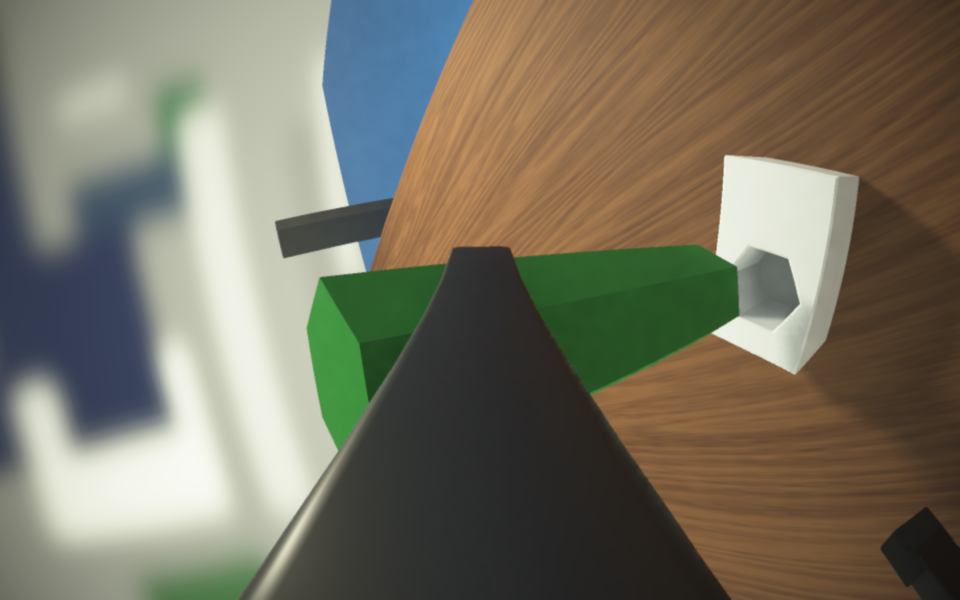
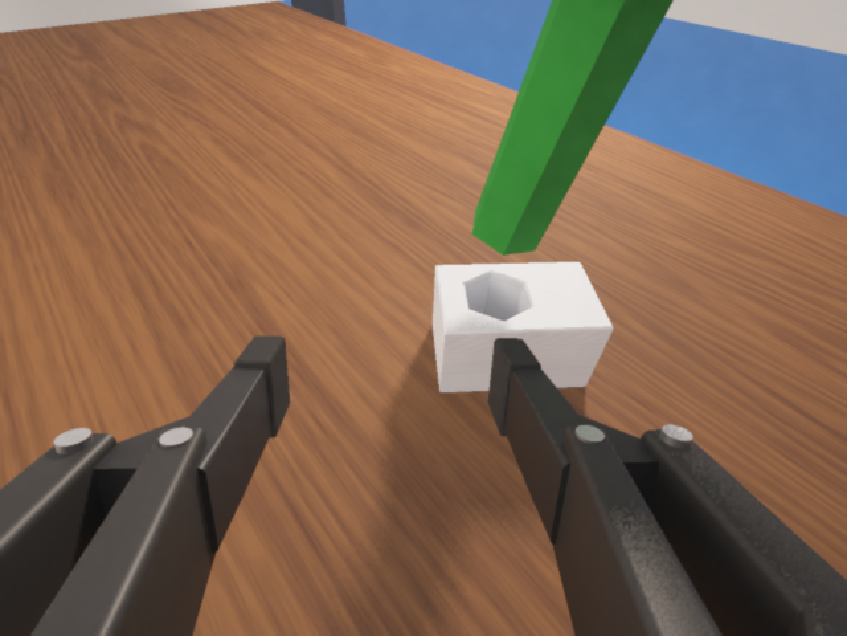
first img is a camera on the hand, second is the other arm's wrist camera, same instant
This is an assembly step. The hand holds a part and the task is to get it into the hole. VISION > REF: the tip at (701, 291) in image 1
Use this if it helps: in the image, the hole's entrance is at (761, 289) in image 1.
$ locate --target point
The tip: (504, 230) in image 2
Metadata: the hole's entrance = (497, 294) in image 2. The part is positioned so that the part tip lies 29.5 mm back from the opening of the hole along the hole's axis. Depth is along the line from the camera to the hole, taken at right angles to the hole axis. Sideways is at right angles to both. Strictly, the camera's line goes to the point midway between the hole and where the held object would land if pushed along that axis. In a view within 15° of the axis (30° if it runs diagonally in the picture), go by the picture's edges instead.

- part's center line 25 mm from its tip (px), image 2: (523, 187)
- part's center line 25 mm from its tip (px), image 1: (672, 300)

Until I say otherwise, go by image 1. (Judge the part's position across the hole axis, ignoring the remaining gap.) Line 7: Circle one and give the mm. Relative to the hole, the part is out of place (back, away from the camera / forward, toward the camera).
Back, away from the camera, 9.1 mm

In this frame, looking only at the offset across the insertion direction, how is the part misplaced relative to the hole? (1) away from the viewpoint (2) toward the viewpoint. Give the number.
1

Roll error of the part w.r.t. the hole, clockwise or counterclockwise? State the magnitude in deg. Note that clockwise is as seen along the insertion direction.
12 degrees clockwise

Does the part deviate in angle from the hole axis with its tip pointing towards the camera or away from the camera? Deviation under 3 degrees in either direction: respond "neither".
away

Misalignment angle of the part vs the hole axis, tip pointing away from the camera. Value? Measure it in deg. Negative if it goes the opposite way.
12
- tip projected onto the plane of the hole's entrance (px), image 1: (736, 276)
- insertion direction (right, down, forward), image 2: [-0.02, 0.70, 0.71]
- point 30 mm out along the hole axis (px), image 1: (728, 307)
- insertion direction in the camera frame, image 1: [0.88, -0.24, 0.41]

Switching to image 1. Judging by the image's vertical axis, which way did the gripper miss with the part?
Up

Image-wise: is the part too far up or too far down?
Too far up
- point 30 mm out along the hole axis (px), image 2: (506, 245)

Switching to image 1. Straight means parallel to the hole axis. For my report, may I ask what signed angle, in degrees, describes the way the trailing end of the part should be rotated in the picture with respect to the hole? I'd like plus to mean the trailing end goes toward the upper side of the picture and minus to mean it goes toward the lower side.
-2°

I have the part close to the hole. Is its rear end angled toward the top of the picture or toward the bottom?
Top
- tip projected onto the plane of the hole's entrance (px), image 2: (495, 277)
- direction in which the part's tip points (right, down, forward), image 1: [0.80, -0.13, 0.59]

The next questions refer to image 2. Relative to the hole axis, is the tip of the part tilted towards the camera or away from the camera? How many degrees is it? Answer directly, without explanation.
5 degrees away

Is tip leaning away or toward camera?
away
